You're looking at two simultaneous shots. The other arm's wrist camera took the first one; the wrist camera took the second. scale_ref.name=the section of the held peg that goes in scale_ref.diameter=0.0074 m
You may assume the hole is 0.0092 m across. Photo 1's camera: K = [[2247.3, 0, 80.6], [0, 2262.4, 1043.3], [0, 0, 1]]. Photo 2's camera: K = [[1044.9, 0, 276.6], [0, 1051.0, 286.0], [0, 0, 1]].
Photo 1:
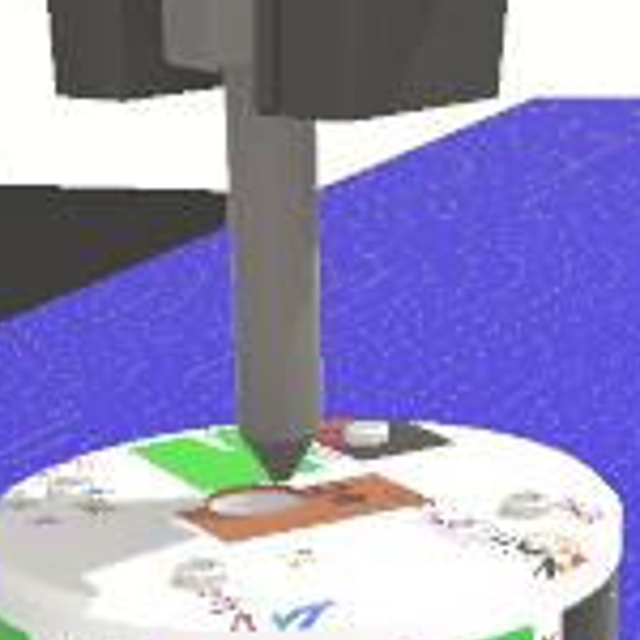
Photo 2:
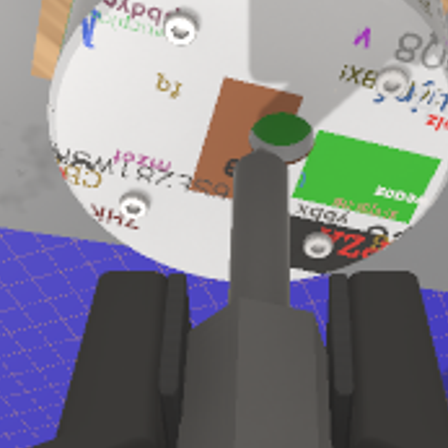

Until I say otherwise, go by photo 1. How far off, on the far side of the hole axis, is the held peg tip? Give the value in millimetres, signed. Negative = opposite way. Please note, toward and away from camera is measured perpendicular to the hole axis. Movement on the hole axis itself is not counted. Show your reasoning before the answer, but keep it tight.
Photo 1: tip at (281, 480), hole at (255, 498)
Photo 2: tip at (261, 152), hole at (282, 139)
Let g be the gap along the axis, d the offset away from photo 1's camera, and s the offset to the right in photo 1
s ≈ 2.3 mm
In photo 1 it looks 1.4 mm out along the axis: 0.96 g + 0.29 d = 1.4
In photo 2 it looks -2.8 mm across the axis (right is positive): 0.73 d - 0.68 s = -2.8
Solving: g = 2.0 mm, d = -1.7 mm
=> -1.7
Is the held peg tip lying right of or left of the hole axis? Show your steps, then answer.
Tip at (281, 480), hole at (255, 498)
Gap along the axis ≈ 2.0 mm
Pushed straight in, it lands at (281, 503)
Its miss has a component of 26.3 px right
Scale that way ≈ 11.29 px/mm
Offset = 26.3 / 11.29 = 2.3 mm
=> right
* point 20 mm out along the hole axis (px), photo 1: (247, 265)
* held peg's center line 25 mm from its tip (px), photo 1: (272, 179)
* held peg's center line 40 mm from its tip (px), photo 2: (258, 383)
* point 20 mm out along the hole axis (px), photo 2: (282, 240)
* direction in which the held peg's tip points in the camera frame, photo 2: [0.00, -0.72, 0.69]
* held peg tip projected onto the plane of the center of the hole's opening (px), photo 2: (261, 142)
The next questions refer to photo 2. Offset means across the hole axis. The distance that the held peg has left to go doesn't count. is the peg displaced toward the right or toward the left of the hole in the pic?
toward the left
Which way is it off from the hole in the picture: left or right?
Left
